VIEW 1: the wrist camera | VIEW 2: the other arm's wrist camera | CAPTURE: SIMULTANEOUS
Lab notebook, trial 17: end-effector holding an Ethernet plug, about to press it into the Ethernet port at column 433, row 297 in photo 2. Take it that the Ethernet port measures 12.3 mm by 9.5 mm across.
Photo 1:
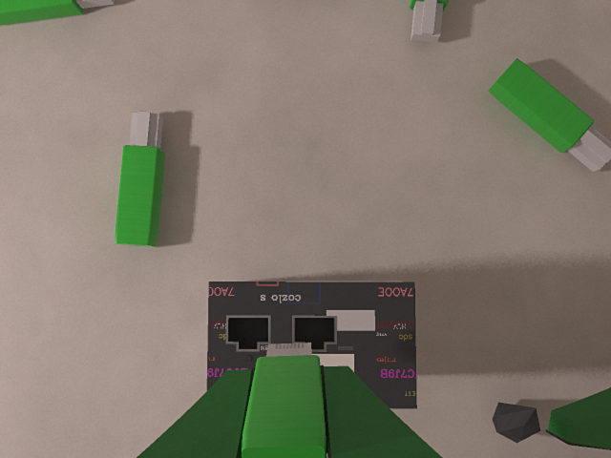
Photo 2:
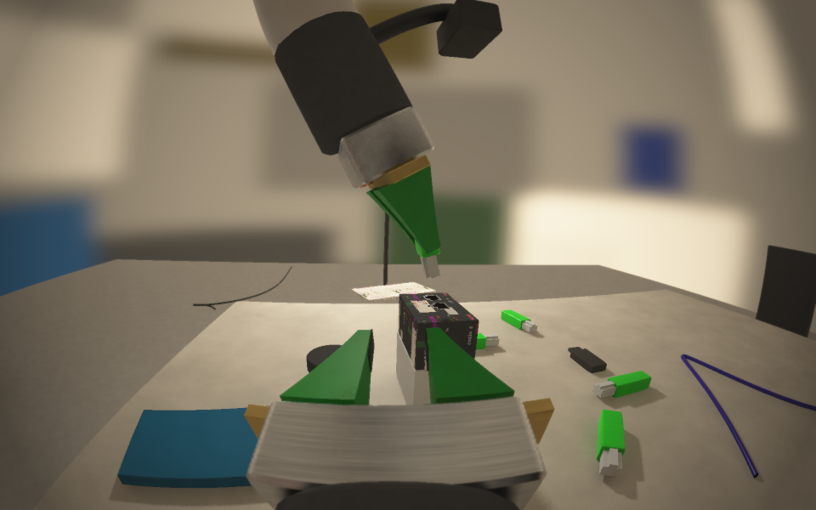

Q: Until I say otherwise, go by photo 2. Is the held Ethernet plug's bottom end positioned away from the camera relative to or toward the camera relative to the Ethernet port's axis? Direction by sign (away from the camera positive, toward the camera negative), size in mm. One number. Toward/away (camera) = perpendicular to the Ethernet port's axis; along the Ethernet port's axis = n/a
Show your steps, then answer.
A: Leading end at (433, 275), Ethernet port at (433, 297)
Gap along the axis ≈ 20.1 mm
Pushed straight in, it lands at (431, 303)
Its miss has a component of 5.8 px toward the camera
Scale that way ≈ 0.39 px/mm
Offset = 5.8 / 0.39 = 14.9 mm
So: -14.9
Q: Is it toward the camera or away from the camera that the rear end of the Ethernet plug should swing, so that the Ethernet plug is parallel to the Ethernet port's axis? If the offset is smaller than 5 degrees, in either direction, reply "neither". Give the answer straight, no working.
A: away
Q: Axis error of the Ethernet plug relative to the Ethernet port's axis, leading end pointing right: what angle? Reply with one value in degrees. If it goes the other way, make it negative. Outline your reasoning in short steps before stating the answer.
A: Leading end at (433, 275)
10 mm back along its center line: (430, 261)
If it were straight, that would be at (433, 260)
The difference has a component of 3.6 px left
At about 1.48 px/mm, that's 3.6 / 1.48 = 2.4 mm
Its rear end leans asin(2.4 / 10) = 14° that way, so its leading end points right
So: 14
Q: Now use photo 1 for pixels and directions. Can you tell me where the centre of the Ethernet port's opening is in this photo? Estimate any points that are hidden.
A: (248, 329)
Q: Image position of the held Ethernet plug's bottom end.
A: (290, 354)
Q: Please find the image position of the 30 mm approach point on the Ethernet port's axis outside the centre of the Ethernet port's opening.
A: (234, 338)
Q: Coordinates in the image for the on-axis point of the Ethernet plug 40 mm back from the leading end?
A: (286, 429)
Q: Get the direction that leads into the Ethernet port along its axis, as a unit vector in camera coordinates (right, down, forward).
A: [0.02, 0.10, 0.99]
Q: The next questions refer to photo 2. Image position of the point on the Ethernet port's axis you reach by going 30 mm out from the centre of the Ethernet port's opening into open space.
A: (435, 257)
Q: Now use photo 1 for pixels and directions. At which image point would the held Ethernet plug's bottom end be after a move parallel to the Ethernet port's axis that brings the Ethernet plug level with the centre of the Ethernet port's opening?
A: (293, 347)
